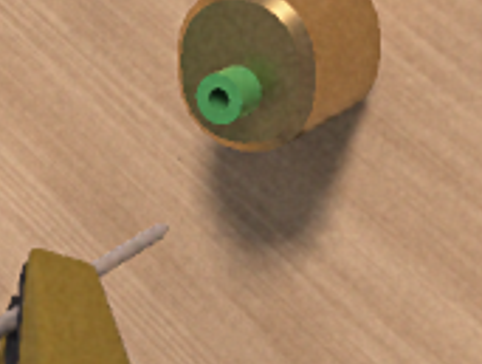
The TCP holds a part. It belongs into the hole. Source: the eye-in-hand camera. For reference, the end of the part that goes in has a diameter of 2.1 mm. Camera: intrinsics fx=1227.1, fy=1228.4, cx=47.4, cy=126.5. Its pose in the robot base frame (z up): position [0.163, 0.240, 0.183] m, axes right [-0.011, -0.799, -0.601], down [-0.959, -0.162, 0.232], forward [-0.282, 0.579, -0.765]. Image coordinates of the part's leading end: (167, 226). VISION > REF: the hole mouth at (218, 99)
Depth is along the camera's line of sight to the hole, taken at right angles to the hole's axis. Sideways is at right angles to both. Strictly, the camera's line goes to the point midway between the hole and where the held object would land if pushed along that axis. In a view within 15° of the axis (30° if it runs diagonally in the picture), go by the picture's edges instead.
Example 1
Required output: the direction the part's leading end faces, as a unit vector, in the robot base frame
[-0.08, 0.14, -0.99]
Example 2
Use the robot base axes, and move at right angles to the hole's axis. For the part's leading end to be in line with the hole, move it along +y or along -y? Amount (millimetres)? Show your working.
Move toward the bottom of the picture ≈ -12.7 mm, along [-0.84, -0.54, 0.00]
Move to the far side ≈ -4.5 mm, along [-0.54, 0.84, 0.00]
y: -12.7 × -0.54 + -4.5 × 0.84 = 3.1 mm
Final answer: 3.1 mm +y
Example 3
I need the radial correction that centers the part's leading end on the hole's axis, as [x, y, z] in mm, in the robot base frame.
[13.1, 3.1, 0.0]
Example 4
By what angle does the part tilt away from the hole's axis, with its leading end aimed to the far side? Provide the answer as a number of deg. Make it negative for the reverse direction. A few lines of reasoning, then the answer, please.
Leading end at (167, 226)
30 mm back along its center line: (62, 289)
If it were straight, that would be at (31, 302)
The difference has a component of 30.8 px to the near side
At about 6.33 px/mm, that's 30.8 / 6.33 = 4.9 mm
Its back end leans asin(4.9 / 30) = 9° that way, so its leading end points to the far side
Final answer: 9
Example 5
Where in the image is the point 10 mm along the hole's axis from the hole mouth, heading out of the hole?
(183, 114)
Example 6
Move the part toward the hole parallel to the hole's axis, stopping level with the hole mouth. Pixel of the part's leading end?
(234, 188)
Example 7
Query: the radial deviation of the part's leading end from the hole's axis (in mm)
13.4
